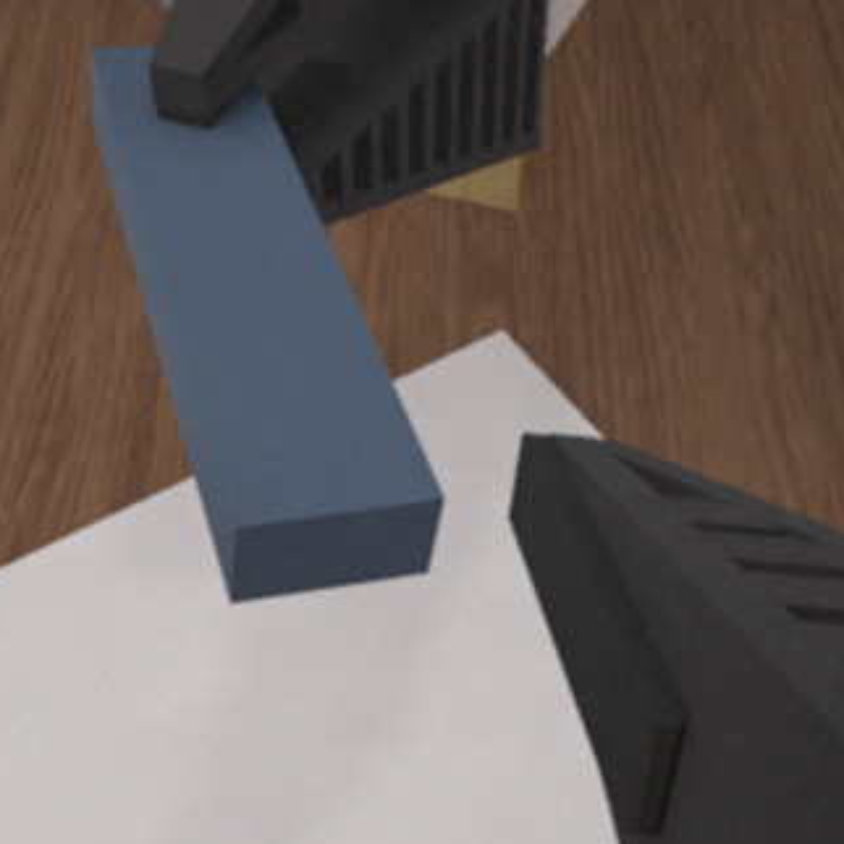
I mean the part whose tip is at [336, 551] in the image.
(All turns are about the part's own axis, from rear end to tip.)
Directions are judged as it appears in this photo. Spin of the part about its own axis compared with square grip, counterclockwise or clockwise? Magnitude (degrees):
Clockwise, 8 degrees
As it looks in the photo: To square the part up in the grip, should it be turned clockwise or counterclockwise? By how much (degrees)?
Counterclockwise, 8 degrees
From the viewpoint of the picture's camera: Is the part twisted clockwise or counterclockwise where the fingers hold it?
Clockwise
